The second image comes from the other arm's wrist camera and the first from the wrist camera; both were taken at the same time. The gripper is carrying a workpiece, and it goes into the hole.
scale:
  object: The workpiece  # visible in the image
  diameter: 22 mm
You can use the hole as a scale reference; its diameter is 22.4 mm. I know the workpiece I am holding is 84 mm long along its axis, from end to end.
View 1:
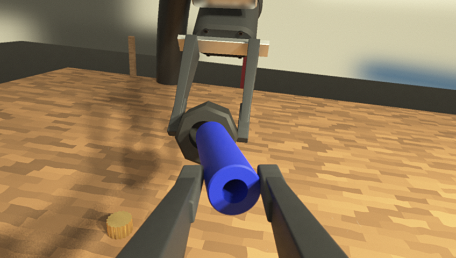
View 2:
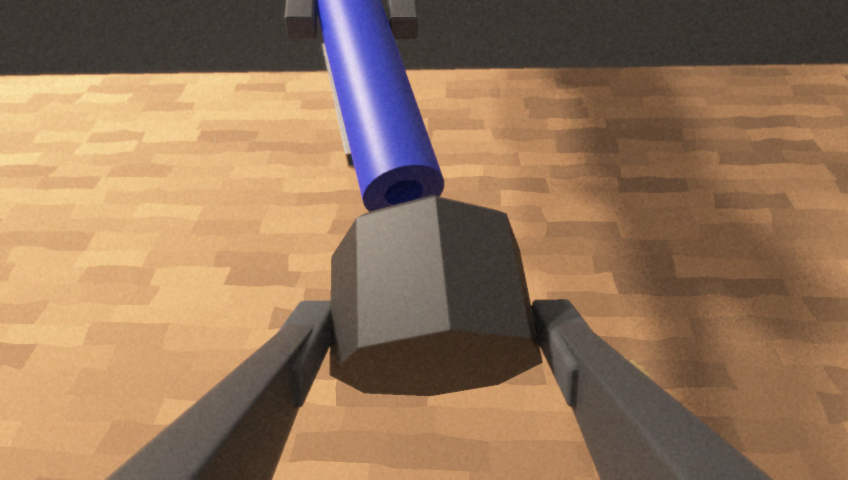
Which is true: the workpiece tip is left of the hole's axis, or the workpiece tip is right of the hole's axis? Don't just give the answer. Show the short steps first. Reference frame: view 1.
Tip at (211,137), hole at (203,135)
Gap along the axis ≈ 13.5 mm
Pushed straight in, it lands at (212,132)
Its miss has a component of 8.9 px right
Scale that way ≈ 1.35 px/mm
Offset = 8.9 / 1.35 = 6.6 mm
Final answer: right
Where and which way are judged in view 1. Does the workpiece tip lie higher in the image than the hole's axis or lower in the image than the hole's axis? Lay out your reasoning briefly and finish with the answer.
Tip at (211,137), hole at (203,135)
Gap along the axis ≈ 13.5 mm
Pushed straight in, it lands at (212,132)
Its miss has a component of 3.1 px up in the image
Scale that way ≈ 1.32 px/mm
Offset = 3.1 / 1.32 = 2.3 mm
Final answer: higher
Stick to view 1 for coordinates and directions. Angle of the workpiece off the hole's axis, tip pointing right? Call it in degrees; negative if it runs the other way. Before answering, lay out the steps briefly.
Tip at (211,137)
50 mm back along its center line: (222,162)
If it were straight, that would be at (205,161)
The difference has a component of 16.9 px right
At about 1.95 px/mm, that's 16.9 / 1.95 = 8.7 mm
Its back end leans asin(8.7 / 50) = 10° that way, so its tip points left
Final answer: -10
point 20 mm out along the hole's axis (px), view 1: (201,142)
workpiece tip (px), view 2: (404,193)
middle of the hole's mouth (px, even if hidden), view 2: (433,241)
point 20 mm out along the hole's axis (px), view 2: (426,178)
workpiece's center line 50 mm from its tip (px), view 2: (366,67)
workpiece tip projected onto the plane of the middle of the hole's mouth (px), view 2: (407,237)
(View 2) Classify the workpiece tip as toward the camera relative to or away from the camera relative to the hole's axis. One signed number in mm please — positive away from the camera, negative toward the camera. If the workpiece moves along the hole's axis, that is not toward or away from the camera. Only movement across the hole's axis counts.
-3.0
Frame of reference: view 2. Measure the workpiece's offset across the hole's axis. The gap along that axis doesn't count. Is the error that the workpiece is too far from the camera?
No
